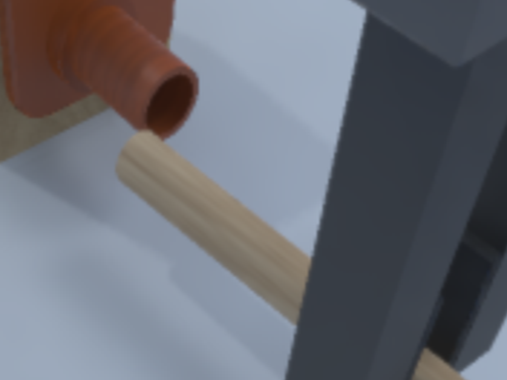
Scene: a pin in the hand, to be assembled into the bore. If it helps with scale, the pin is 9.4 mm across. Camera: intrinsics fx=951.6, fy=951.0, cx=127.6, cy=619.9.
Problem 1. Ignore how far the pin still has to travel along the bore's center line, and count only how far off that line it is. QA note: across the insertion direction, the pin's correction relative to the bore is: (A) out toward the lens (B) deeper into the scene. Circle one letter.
B
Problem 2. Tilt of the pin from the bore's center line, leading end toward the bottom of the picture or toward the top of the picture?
Down
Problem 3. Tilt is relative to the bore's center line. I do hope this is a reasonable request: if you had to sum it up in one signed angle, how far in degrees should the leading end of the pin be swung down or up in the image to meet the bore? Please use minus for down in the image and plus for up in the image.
+2.8°
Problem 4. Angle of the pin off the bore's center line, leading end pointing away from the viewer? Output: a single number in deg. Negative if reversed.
+0.1
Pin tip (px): [136, 157]
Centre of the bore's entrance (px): [169, 105]
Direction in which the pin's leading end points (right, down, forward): [-0.65, -0.69, 0.33]
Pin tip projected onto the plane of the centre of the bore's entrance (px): [126, 148]
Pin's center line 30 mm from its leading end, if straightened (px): [250, 262]
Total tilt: 2.8 degrees
